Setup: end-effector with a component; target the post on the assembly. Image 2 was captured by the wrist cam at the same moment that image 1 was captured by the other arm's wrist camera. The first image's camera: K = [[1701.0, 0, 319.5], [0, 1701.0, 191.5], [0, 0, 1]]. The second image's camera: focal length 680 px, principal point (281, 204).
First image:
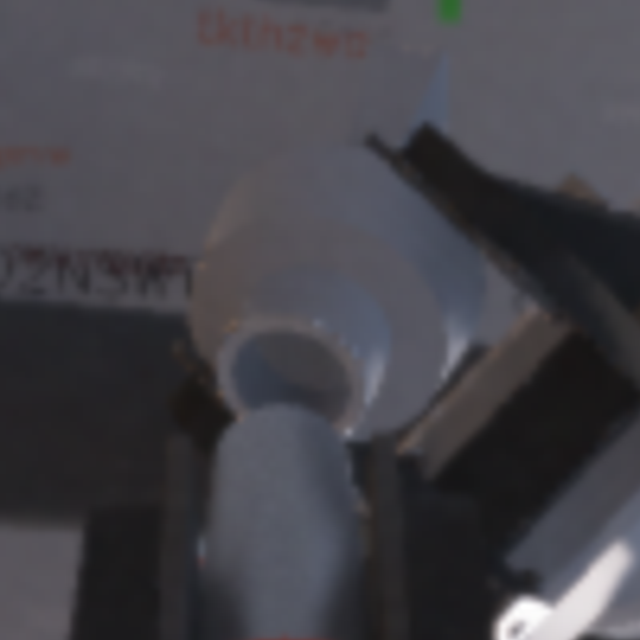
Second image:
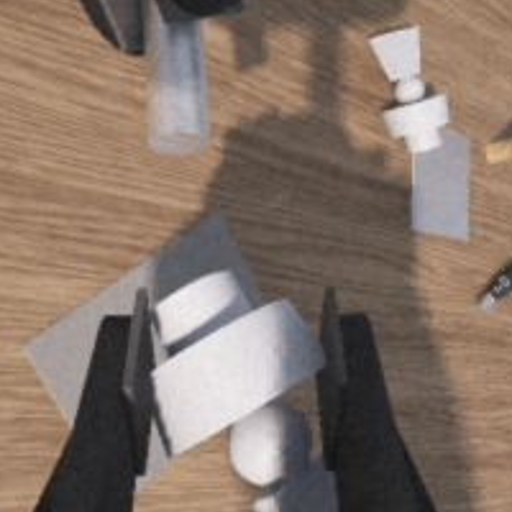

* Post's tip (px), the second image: (180, 144)
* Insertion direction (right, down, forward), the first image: [0.03, 0.19, -0.98]
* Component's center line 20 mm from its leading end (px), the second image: (245, 394)
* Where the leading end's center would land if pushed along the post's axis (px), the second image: (179, 141)
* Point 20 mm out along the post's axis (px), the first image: (280, 398)
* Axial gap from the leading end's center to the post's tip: 28.6 mm
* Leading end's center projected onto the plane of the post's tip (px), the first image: (294, 482)
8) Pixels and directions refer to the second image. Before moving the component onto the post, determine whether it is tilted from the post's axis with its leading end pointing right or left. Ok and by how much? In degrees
24.2 degrees left
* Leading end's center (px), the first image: (290, 382)
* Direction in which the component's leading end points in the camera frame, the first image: [-0.26, 0.46, -0.85]
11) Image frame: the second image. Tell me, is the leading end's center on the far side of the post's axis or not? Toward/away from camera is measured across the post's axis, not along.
No
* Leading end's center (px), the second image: (189, 292)
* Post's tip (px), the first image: (281, 470)
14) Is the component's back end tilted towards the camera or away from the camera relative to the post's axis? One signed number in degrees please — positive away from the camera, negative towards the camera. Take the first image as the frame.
-17.7
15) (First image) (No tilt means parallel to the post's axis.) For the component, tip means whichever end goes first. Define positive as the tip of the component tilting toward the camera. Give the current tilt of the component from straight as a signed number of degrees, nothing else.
-17.7
